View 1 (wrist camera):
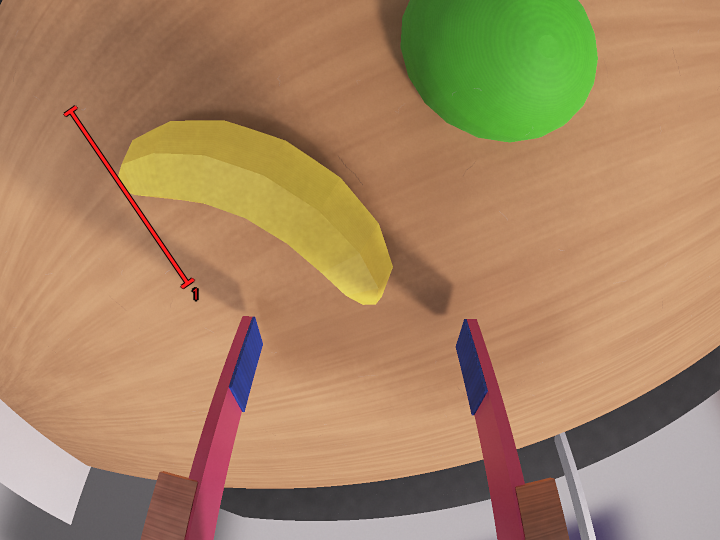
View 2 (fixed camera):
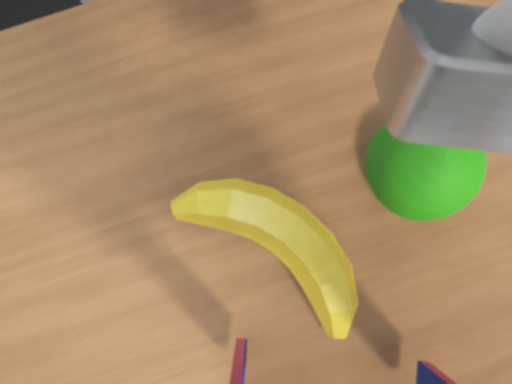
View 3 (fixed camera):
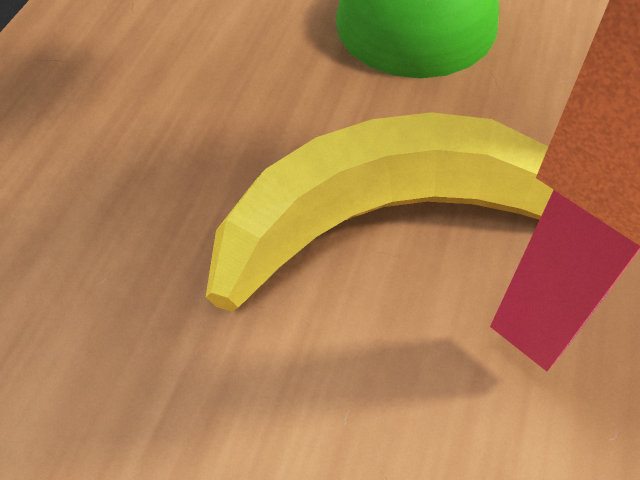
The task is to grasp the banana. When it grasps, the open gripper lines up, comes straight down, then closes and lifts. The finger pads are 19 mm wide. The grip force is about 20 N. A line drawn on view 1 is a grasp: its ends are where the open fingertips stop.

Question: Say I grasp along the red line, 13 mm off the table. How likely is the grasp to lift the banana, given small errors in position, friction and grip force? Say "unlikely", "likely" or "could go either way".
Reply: unlikely
